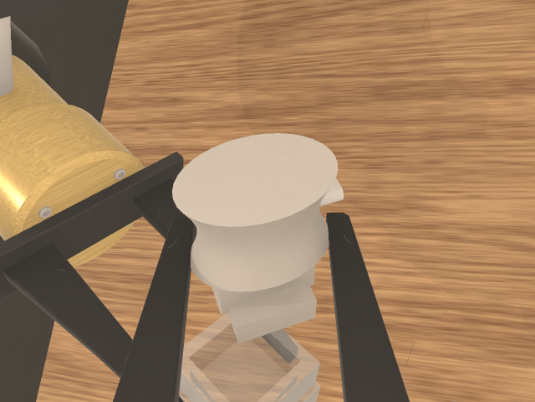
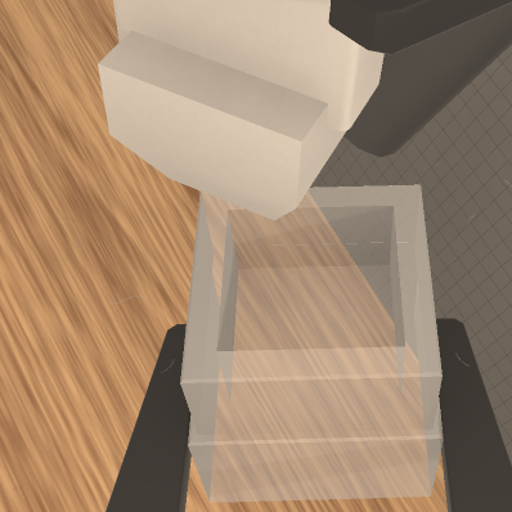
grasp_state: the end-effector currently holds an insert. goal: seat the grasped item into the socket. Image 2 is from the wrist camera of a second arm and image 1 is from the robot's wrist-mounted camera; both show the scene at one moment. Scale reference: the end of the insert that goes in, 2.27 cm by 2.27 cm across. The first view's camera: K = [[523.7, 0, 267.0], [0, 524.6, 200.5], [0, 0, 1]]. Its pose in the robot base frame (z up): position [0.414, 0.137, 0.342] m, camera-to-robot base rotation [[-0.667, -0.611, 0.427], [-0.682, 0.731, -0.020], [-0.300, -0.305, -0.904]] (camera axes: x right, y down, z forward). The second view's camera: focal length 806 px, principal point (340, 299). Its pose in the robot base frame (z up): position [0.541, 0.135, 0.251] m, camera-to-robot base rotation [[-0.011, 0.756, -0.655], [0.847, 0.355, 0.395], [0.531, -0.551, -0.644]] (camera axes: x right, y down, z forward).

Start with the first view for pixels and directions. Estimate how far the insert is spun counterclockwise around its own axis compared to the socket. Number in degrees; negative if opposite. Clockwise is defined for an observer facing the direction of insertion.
-25
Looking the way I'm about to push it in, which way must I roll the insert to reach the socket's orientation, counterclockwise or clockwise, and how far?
Counterclockwise, 25°.
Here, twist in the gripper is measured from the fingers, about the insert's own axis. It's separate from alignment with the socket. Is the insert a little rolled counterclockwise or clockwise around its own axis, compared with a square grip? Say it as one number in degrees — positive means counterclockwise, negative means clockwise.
19
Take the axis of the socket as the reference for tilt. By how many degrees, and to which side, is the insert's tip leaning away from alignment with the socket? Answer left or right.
4 degrees, right
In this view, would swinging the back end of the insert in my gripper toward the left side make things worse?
Yes
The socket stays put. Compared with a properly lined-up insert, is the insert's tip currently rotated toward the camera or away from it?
The tip is rotated 5° away from the camera.
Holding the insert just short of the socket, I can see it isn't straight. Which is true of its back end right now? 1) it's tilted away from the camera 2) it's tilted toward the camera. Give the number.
2
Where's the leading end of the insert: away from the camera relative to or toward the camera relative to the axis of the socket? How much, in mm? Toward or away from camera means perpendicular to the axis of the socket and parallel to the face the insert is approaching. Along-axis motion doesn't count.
Away, 4 mm
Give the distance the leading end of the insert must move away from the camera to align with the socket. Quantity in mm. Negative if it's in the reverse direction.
-4
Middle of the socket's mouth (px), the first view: (244, 359)
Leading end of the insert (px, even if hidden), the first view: (264, 310)
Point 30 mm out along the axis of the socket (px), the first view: (246, 307)
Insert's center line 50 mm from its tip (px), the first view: (258, 204)
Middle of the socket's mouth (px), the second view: (310, 273)
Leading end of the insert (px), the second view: (248, 162)
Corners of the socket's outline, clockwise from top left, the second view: (227, 209), (393, 205), (405, 346), (216, 351)
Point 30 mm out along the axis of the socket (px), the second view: (300, 117)
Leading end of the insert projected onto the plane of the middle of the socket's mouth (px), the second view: (264, 270)
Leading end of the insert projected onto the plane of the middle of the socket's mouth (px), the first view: (261, 348)
